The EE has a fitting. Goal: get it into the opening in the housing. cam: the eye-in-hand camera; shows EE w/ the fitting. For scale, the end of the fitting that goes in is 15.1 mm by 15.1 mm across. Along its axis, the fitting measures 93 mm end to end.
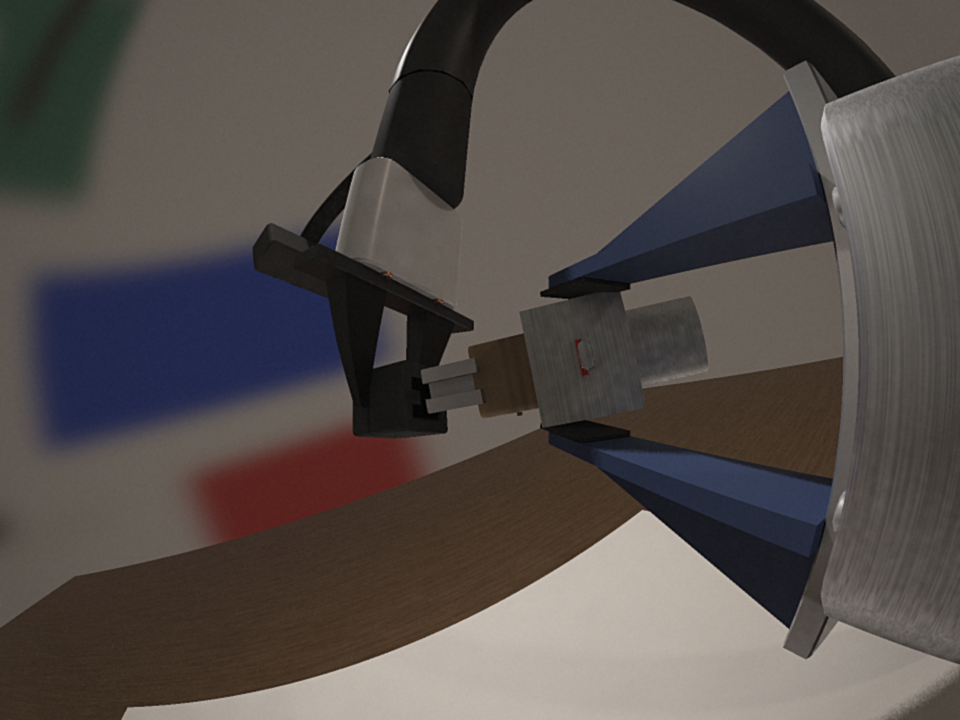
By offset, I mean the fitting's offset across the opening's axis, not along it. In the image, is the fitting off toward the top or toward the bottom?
Top

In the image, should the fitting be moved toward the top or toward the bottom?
Bottom

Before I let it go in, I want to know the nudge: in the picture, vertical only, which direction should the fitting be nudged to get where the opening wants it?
Down

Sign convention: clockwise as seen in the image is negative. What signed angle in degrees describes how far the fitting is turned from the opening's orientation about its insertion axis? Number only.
11

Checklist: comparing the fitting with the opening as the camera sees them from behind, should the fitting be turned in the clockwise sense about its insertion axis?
Yes

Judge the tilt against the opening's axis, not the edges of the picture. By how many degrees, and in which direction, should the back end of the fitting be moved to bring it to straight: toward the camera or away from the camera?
11°, toward the camera

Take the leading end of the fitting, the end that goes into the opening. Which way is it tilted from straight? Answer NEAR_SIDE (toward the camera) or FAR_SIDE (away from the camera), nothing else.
NEAR_SIDE

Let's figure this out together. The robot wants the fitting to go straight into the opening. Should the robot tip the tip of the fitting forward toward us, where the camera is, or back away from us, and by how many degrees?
Back away from us, 11 degrees.

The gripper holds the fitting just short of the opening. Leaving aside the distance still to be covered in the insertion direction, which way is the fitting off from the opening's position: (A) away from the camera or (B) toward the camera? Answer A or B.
B
